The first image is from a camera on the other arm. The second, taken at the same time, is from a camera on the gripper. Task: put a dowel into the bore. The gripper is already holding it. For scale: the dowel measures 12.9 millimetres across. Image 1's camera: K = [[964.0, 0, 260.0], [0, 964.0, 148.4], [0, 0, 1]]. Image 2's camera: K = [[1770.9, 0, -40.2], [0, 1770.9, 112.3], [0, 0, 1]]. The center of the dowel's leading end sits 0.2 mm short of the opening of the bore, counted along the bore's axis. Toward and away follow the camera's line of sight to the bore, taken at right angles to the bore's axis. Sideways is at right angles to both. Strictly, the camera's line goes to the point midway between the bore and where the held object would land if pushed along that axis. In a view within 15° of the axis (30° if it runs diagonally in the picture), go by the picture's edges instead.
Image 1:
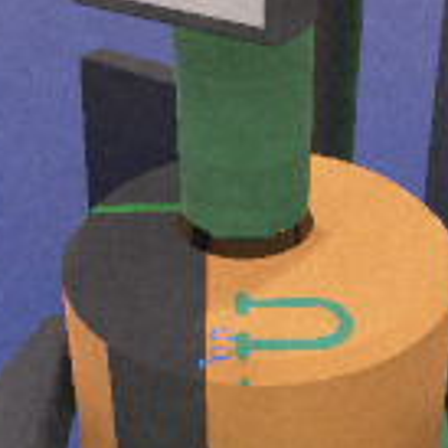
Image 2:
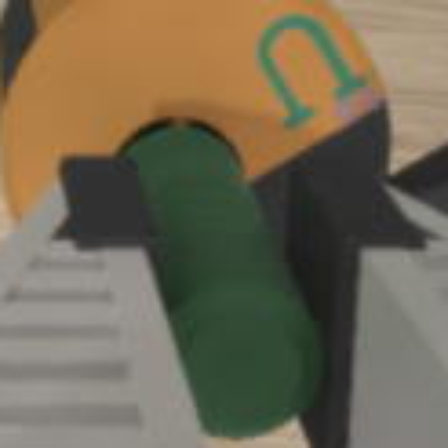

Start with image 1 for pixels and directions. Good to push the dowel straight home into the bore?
Yes. It's lined up and straight, so guide it straight in.
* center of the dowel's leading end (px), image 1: (245, 219)
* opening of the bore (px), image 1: (245, 220)
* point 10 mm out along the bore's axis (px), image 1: (244, 133)
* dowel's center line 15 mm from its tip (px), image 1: (244, 83)
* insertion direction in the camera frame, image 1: [0.00, 0.88, 0.48]
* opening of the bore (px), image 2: (175, 183)
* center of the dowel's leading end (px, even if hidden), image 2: (175, 183)
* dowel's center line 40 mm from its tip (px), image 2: (232, 346)
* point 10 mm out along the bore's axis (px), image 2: (188, 216)
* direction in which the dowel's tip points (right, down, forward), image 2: [0.01, -0.27, 0.96]
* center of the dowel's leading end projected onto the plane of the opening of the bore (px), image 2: (175, 183)
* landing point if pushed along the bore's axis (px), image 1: (245, 220)
